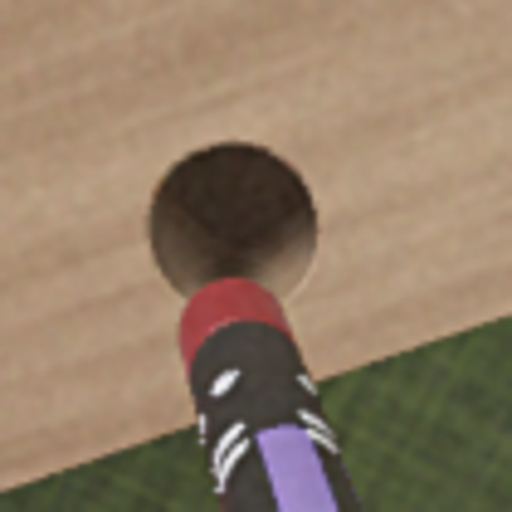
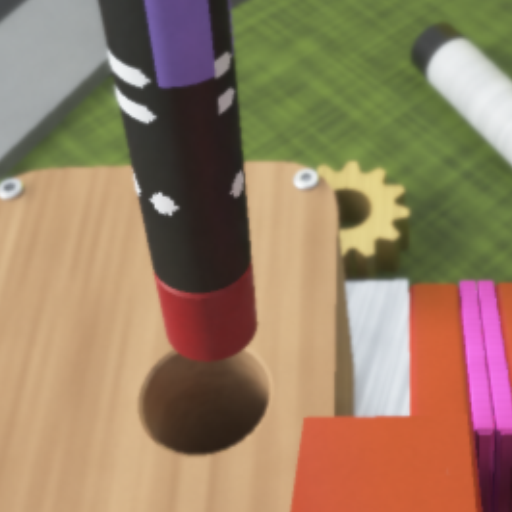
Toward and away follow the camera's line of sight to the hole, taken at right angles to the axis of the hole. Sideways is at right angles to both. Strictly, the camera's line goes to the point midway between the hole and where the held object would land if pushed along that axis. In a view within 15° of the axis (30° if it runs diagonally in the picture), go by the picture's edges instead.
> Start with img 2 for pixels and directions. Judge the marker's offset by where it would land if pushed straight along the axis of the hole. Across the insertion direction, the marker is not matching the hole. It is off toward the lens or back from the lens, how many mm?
Toward the lens, 3.3 mm.
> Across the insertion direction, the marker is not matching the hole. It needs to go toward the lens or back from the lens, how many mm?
Back from the lens, 3.3 mm.
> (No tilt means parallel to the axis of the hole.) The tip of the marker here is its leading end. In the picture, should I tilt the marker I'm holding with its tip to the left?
No
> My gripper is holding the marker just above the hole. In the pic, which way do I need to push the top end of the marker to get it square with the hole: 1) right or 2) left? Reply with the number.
2
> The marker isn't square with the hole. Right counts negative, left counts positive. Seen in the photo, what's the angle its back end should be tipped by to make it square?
7°
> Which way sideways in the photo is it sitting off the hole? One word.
right
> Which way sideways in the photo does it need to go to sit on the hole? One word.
left
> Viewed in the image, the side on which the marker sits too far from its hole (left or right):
Right
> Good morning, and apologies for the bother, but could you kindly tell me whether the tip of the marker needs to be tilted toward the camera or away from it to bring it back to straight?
Away
